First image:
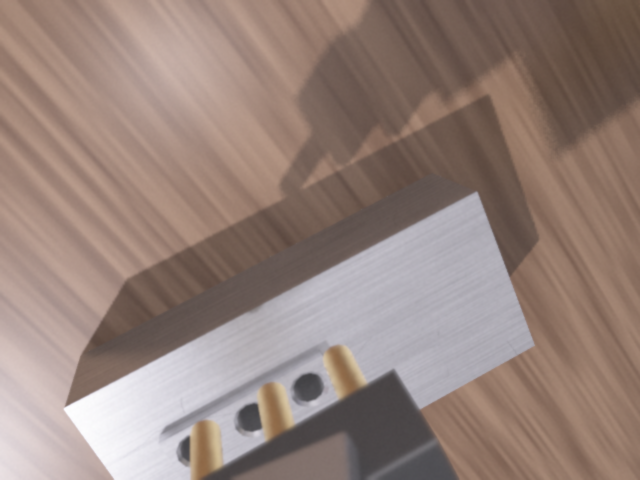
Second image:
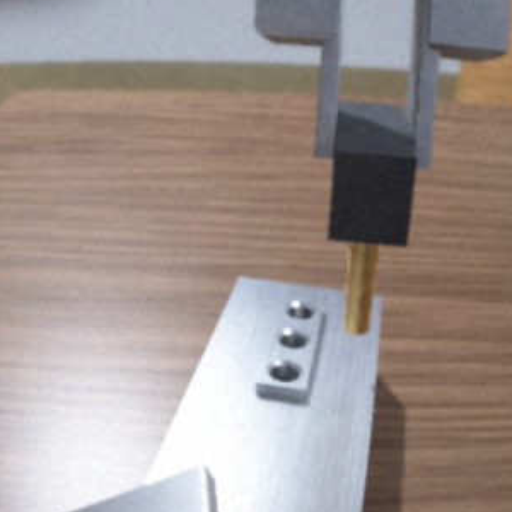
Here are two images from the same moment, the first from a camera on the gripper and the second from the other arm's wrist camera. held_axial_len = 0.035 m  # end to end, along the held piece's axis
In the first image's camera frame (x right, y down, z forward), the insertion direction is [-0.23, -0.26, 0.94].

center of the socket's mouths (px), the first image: (253, 419)
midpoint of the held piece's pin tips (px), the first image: (271, 395)
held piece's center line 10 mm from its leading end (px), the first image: (280, 431)
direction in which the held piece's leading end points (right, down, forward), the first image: [-0.20, -0.30, 0.94]
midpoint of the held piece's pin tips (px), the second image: (356, 297)
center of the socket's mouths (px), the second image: (293, 338)
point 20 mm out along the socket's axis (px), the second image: (300, 258)
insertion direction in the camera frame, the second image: [0.01, 0.89, 0.46]
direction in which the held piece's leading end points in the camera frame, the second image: [0.02, 0.91, 0.41]
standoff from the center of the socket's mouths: 16.7 mm
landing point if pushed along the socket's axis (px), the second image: (346, 365)
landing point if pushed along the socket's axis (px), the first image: (257, 350)
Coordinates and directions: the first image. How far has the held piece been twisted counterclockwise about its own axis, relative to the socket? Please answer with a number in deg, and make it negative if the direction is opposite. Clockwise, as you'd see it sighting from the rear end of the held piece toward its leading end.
3
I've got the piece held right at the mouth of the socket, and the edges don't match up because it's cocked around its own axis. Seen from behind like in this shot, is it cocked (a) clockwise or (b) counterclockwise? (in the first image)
b
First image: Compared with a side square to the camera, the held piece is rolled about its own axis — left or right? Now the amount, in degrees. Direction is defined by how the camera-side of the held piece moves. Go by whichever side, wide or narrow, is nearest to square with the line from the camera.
left, 17°
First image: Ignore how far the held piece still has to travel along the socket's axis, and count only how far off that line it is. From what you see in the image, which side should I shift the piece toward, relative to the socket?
The left
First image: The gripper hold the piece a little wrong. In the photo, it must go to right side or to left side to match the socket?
Left side
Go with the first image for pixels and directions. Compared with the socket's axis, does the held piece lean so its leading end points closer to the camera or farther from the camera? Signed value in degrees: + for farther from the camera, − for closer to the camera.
-2
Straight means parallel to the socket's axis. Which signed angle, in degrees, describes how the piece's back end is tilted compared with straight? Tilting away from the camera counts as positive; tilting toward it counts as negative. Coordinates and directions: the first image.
+2°
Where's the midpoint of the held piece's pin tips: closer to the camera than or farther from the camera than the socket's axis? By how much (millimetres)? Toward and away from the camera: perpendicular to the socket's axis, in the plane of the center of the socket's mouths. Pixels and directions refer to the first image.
closer, 13.7 mm
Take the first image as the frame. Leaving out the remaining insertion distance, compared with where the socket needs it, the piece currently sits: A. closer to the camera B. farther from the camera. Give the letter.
A
